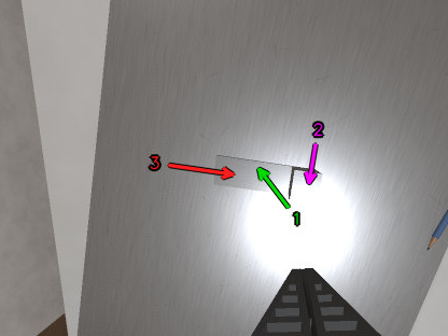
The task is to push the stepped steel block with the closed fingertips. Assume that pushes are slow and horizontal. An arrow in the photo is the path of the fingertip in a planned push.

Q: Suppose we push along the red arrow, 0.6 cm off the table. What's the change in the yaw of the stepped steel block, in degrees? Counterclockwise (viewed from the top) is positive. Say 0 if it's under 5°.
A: 0

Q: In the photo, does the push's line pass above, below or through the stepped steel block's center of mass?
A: Through it

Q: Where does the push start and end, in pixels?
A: From (169, 165) to (232, 174)
